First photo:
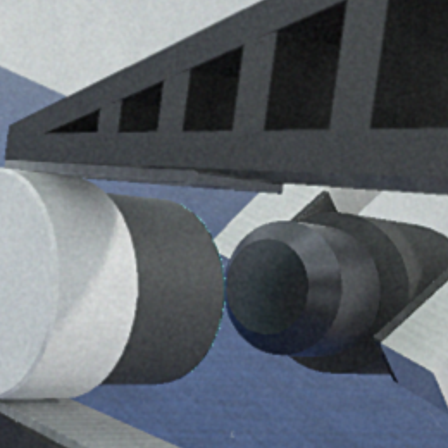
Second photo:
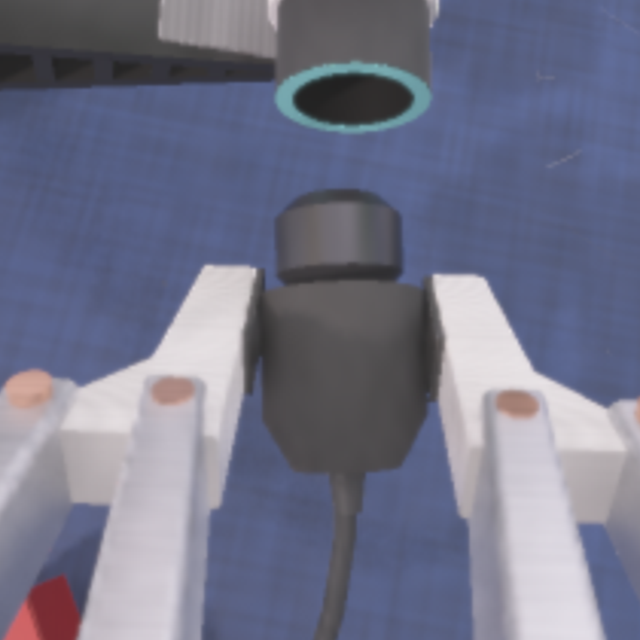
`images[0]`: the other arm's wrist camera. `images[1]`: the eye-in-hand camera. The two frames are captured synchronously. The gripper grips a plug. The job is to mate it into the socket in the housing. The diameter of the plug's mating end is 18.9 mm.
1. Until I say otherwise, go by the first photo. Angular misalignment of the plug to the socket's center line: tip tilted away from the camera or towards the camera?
Towards
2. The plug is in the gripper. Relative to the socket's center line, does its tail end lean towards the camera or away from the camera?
Away
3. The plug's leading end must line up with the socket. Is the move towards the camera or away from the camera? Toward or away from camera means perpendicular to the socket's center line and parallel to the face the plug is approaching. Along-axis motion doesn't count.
Away
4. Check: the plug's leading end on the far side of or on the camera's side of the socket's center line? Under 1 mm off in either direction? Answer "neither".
Camera's side
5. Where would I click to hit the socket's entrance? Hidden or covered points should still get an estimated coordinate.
(152, 290)
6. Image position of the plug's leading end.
(265, 286)
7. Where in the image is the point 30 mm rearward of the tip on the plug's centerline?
(393, 297)
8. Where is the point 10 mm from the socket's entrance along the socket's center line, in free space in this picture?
(207, 293)
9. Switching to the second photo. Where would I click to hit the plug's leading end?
(337, 201)
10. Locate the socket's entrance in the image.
(353, 101)
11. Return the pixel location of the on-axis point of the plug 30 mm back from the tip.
(344, 405)
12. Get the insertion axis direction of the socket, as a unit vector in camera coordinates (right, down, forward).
[0.00, -0.98, 0.21]
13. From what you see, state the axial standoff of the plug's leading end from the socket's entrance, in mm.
17 mm
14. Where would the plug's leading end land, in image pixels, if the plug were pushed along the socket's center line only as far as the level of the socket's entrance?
(337, 93)
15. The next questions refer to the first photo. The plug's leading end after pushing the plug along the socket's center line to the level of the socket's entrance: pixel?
(171, 280)
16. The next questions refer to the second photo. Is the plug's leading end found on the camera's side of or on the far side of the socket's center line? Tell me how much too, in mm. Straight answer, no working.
Camera's side, 3 mm
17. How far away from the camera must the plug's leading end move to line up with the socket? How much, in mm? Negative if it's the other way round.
3
